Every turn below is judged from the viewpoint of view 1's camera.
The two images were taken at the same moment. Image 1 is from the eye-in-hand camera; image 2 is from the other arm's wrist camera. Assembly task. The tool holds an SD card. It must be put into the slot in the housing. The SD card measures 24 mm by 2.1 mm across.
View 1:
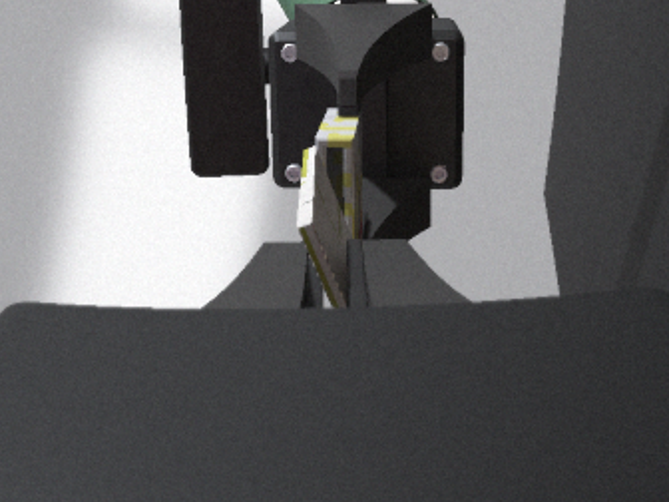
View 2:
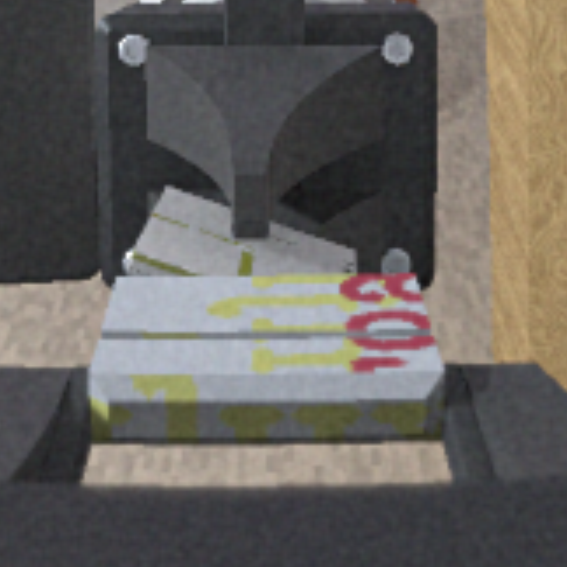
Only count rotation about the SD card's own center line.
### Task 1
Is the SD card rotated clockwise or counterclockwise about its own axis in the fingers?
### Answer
counterclockwise
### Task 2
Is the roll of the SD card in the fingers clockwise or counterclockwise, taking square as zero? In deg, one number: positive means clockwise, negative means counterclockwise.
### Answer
-19
